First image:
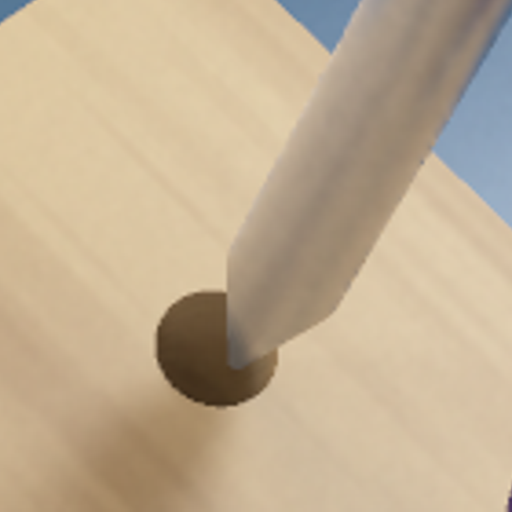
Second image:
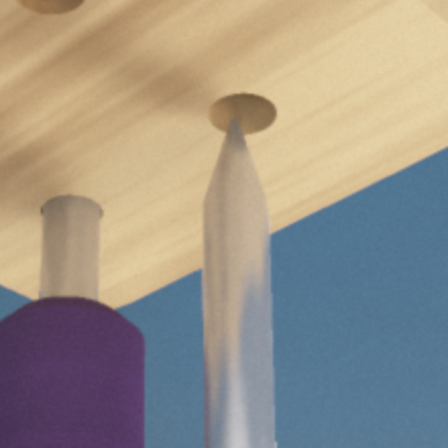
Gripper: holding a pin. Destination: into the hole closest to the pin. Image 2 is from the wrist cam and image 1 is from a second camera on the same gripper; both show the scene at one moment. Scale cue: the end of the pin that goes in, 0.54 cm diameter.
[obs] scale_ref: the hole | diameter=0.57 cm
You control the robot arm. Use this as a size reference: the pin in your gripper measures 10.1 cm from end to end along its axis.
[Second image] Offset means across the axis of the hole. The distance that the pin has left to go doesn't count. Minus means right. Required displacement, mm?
-0.7 mm

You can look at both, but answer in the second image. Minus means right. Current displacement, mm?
0.7 mm

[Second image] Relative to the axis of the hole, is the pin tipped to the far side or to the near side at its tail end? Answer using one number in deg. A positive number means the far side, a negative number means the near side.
0

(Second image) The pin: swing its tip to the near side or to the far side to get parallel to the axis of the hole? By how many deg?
0 deg

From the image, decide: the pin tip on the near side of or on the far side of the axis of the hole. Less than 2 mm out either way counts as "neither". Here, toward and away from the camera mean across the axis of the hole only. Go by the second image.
neither

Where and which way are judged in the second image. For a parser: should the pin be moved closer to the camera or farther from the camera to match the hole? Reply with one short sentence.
It should be moved closer to the camera.
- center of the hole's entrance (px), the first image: (216, 347)
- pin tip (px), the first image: (236, 361)
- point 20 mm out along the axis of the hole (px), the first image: (346, 112)
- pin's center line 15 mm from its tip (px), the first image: (333, 189)
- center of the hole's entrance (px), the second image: (242, 114)
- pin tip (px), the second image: (234, 122)
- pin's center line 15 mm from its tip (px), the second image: (236, 280)
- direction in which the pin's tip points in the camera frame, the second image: [0.00, -0.93, 0.38]
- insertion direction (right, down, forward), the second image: [0.00, -0.93, 0.38]
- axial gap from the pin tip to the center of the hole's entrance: 0.0001 m
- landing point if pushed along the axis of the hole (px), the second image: (234, 120)
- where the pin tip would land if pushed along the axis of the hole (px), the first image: (236, 362)
